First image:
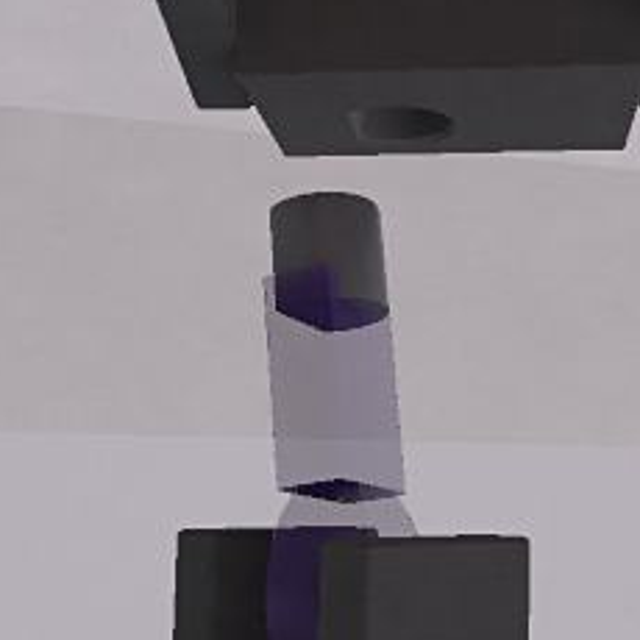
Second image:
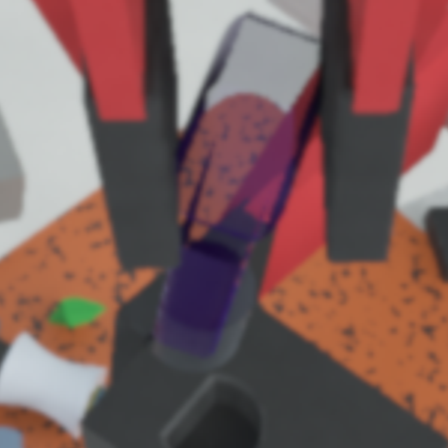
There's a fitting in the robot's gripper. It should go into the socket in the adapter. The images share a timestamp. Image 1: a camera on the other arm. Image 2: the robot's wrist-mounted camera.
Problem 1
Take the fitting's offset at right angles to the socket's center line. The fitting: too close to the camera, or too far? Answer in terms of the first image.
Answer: Too close
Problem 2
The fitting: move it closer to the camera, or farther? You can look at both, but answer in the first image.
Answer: Farther
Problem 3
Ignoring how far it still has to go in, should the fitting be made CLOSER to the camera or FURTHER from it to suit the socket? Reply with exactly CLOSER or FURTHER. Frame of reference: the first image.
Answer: FURTHER
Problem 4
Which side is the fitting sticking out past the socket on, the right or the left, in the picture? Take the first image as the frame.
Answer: left
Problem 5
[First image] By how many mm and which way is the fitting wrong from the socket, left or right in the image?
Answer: 8 mm left
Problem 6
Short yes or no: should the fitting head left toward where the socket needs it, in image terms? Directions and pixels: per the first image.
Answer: No
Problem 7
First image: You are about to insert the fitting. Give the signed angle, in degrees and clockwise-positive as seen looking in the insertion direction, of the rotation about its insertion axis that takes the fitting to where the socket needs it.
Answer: +20°
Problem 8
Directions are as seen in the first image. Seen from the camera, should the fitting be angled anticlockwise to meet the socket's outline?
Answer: No
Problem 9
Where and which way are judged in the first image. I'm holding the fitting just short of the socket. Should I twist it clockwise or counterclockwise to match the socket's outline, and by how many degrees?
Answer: Clockwise, 20 degrees.
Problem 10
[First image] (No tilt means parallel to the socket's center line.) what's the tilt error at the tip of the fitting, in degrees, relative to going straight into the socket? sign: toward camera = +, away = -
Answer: -7°
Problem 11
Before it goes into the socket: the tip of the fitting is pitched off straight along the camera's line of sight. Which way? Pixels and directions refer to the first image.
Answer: Away from the lens
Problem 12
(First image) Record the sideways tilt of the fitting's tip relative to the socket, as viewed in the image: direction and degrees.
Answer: Left, 5°
